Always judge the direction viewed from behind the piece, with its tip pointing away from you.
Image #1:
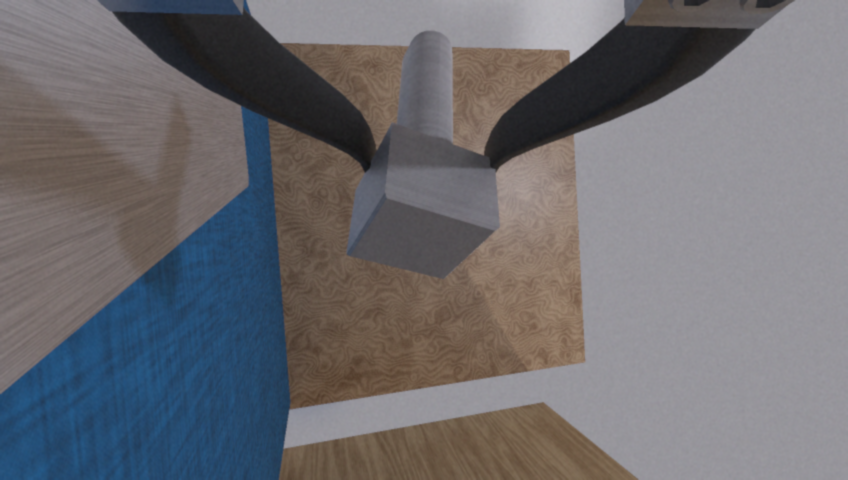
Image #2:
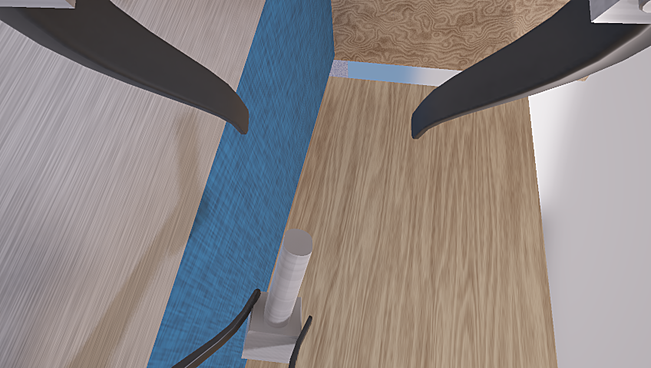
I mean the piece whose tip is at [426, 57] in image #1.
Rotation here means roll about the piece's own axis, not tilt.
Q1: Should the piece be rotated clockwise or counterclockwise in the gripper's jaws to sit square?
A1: Counterclockwise

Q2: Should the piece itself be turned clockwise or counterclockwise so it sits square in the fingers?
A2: Counterclockwise
